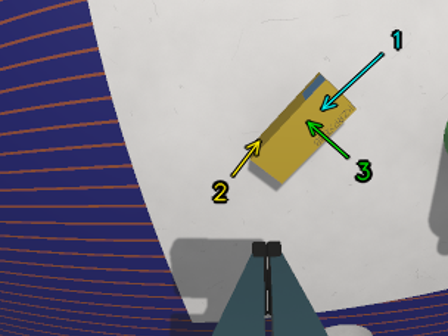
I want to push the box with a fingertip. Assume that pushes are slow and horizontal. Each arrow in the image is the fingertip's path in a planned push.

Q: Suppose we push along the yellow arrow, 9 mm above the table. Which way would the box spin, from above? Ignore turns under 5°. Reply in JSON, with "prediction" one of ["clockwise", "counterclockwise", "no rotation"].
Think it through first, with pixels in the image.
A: The push goes from (232, 175) to (258, 141).
In the image, it goes mostly up.
The center of mass is at (300, 128).
The push's line passes left of the center of mass.
Pushing up, left of the center of mass, turns it clockwise.
Answer: {"prediction": "clockwise"}
